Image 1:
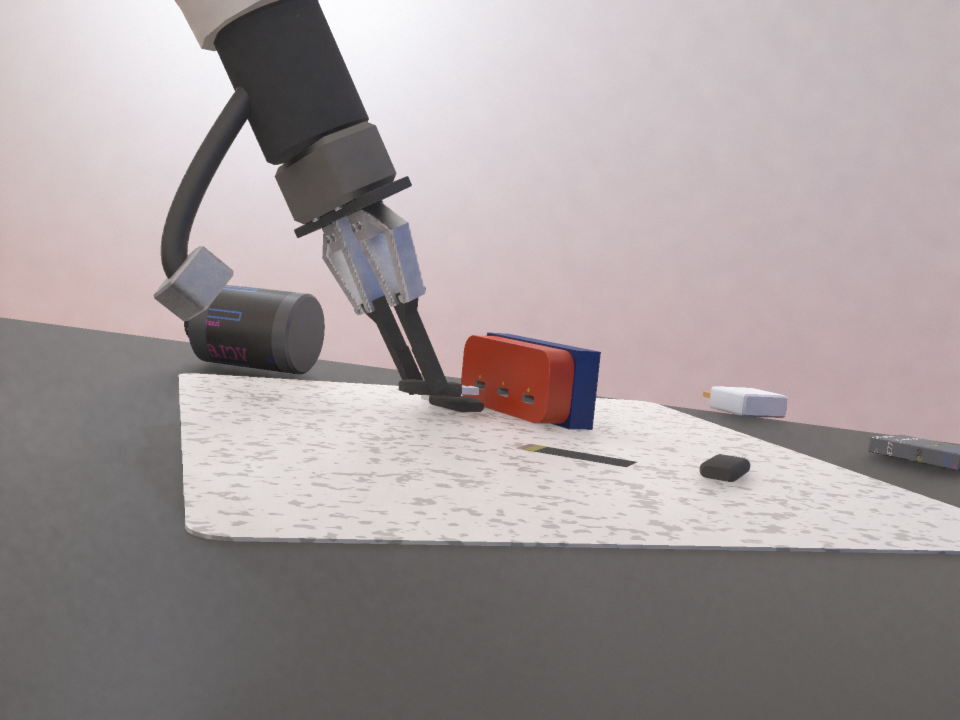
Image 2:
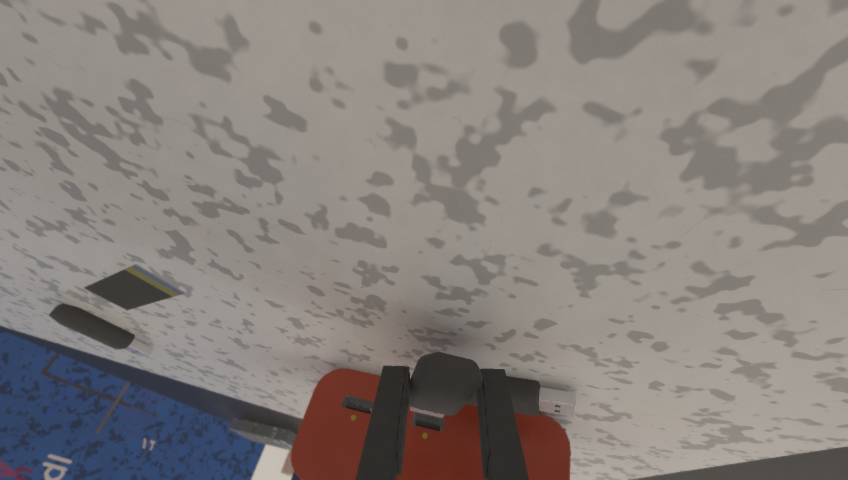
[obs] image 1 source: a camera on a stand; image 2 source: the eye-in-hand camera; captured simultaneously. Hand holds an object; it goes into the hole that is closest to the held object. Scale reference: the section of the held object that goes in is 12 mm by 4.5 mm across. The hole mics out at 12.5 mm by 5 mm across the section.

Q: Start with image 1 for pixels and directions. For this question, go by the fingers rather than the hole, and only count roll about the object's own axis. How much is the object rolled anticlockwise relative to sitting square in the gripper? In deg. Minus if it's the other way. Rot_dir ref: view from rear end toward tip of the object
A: -9

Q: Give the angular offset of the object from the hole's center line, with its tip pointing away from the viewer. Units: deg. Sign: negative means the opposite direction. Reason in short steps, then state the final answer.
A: Tip at (475, 390)
30 mm back along its center line: (429, 387)
If it were straight, that would be at (432, 389)
The difference has a component of 4.1 px away from the viewer
At about 0.78 px/mm, that's 4.1 / 0.78 = 5.3 mm
Its rear end leans asin(5.3 / 30) = 10° that way, so its tip points toward the viewer
Answer: -10

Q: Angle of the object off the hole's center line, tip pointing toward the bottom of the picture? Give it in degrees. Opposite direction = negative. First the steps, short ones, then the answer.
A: Tip at (475, 390)
30 mm back along its center line: (429, 387)
If it were straight, that would be at (432, 389)
The difference has a component of 1.5 px toward the top of the picture
At about 1.67 px/mm, that's 1.5 / 1.67 = 0.9 mm
Its rear end leans asin(0.9 / 30) = 2° that way, so its tip points toward the bottom of the picture
Answer: 2

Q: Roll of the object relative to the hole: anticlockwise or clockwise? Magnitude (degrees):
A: Anticlockwise, 3 degrees

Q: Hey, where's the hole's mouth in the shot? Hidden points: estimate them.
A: (503, 391)

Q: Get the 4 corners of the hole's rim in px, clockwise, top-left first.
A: (498, 386), (508, 389), (507, 397), (497, 394)

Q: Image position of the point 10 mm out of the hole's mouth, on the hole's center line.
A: (489, 391)

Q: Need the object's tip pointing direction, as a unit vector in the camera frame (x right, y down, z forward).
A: [0.94, 0.07, 0.34]

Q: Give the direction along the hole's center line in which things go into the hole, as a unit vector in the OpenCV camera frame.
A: [0.86, 0.04, 0.50]

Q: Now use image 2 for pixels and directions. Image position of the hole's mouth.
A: (428, 421)

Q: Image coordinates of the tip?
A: (427, 407)

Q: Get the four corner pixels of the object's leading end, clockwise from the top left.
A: (411, 397), (444, 405), (442, 418), (409, 410)

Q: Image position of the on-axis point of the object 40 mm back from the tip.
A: (448, 374)

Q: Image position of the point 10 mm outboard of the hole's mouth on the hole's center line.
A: (427, 414)

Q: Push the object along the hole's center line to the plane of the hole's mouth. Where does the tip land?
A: (428, 422)

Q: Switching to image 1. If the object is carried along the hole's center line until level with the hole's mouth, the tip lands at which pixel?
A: (503, 391)

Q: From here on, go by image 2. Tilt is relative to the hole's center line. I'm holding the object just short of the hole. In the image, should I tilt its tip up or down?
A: Down

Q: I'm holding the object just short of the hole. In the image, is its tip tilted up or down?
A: Up

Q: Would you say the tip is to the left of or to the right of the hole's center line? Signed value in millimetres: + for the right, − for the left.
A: 0.0
